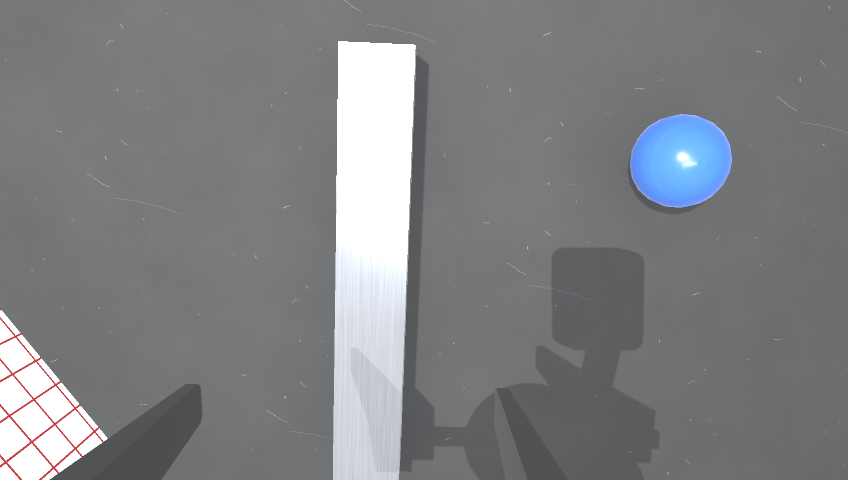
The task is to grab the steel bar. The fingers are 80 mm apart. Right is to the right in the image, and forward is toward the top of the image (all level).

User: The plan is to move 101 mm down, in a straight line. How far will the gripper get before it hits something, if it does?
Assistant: All the way

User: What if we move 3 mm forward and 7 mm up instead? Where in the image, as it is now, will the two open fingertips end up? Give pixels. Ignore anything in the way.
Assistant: (190, 401) and (498, 405)
